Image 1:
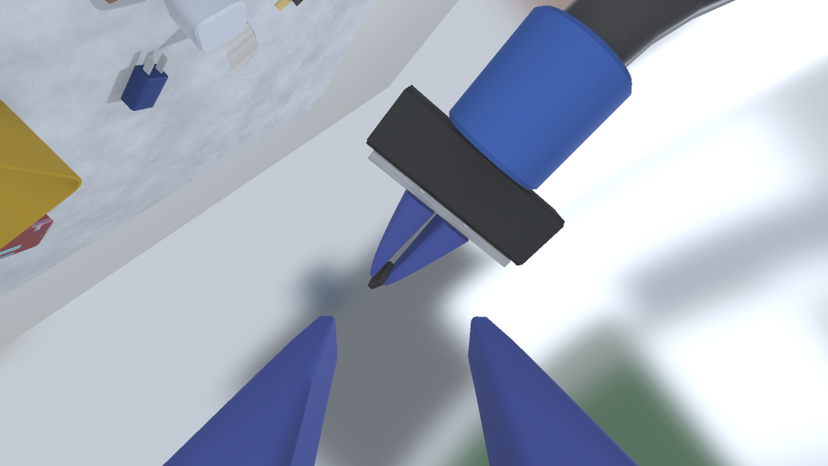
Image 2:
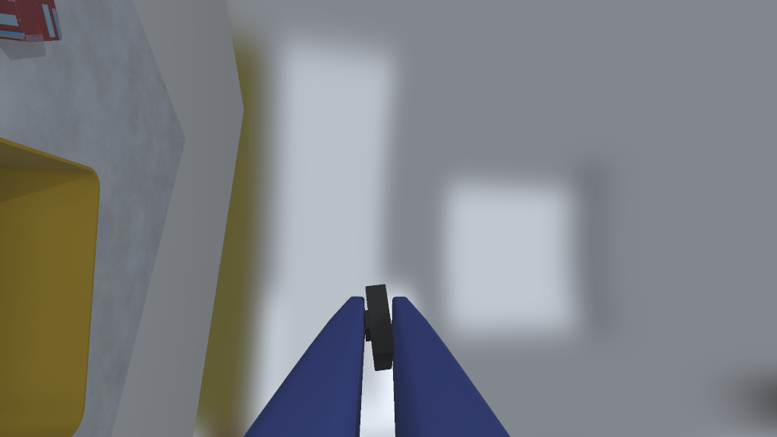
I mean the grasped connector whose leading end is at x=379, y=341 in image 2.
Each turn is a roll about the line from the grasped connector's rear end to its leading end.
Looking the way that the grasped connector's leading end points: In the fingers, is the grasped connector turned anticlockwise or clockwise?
Anticlockwise
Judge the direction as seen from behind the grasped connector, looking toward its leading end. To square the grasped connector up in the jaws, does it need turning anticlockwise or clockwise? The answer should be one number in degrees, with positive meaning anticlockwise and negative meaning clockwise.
-7
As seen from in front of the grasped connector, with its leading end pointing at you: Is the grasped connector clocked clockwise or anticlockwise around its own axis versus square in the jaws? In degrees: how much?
7 degrees clockwise
